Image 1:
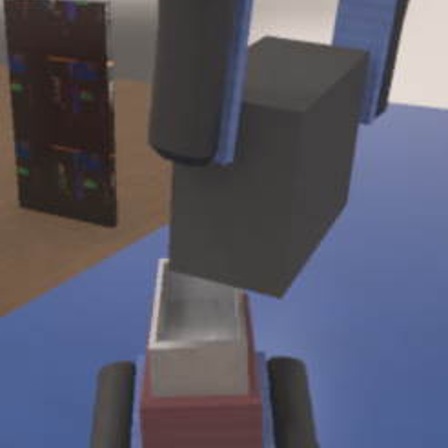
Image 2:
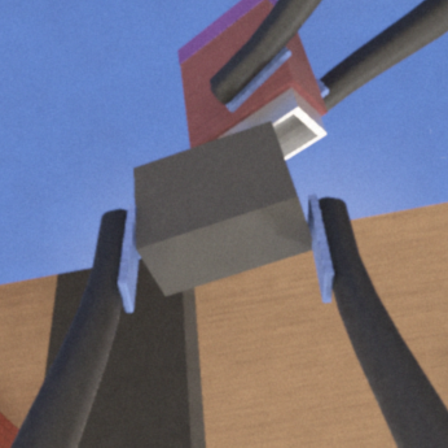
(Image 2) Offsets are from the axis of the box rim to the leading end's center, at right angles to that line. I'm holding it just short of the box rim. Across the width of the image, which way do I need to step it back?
To the right.
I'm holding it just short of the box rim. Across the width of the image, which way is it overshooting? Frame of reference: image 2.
To the left.
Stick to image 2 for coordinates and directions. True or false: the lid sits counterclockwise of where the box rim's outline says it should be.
False.
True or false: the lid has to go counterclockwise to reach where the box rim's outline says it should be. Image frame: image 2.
True.
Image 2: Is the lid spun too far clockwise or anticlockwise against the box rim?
clockwise
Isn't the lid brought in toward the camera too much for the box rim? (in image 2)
Yes
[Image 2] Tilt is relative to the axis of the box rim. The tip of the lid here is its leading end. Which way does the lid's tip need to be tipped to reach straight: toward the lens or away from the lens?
Toward the lens, by 8°.
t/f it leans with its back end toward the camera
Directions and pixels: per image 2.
true
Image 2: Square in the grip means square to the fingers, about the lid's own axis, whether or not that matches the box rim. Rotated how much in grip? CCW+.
+14°
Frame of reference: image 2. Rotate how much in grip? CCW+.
-14°
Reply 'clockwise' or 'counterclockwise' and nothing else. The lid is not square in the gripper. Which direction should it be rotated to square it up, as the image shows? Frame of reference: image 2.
clockwise
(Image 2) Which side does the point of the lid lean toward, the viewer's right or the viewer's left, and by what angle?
The viewer's left, 2°
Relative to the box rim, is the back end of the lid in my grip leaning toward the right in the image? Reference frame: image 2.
Yes
